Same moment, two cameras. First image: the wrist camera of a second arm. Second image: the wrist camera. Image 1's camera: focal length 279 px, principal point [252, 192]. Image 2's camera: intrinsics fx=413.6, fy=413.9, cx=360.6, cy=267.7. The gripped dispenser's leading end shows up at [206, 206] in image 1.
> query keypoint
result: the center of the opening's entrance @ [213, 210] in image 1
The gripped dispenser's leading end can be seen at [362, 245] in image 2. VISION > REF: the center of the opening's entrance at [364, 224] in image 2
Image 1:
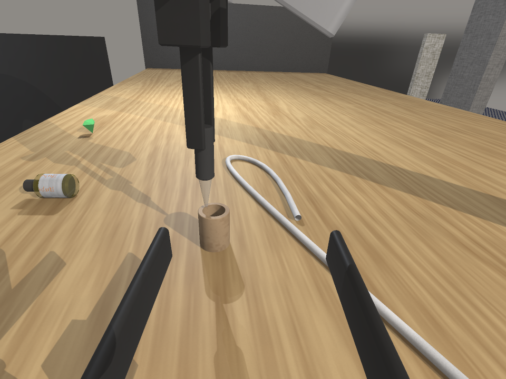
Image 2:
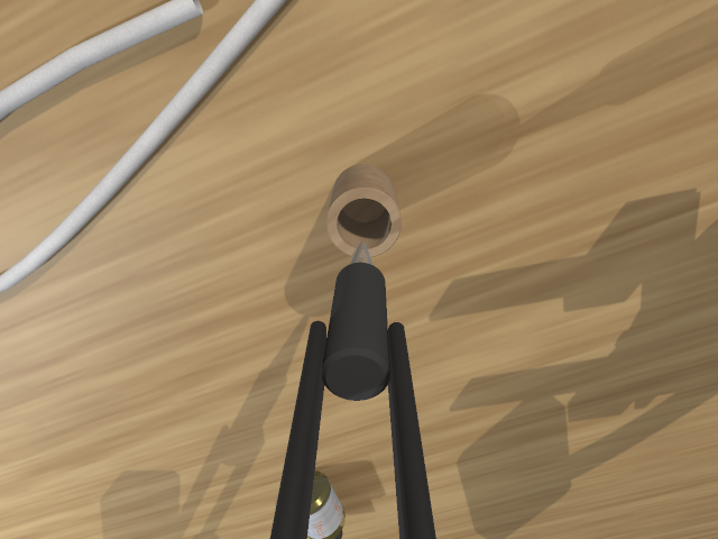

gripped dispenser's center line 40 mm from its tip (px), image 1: [204, 158]
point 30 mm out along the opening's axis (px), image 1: [212, 175]
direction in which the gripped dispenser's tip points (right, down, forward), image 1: [-0.04, 0.89, 0.45]
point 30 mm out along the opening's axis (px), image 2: [364, 266]
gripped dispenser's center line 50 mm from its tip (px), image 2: [357, 337]
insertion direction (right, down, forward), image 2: [0.00, -0.46, 0.89]
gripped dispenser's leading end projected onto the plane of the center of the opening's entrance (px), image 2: [362, 242]
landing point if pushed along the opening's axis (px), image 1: [206, 208]

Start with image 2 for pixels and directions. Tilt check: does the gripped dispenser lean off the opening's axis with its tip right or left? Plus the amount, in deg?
right, 1°

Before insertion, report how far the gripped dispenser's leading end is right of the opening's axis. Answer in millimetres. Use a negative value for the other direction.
-0.5

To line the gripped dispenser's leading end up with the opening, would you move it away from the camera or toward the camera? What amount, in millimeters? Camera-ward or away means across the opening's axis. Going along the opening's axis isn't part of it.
toward, 6.5 mm

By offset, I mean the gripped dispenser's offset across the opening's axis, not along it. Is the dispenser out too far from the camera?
Yes

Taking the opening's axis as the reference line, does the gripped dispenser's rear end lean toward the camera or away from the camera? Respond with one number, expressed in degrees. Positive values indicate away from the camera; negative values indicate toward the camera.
0
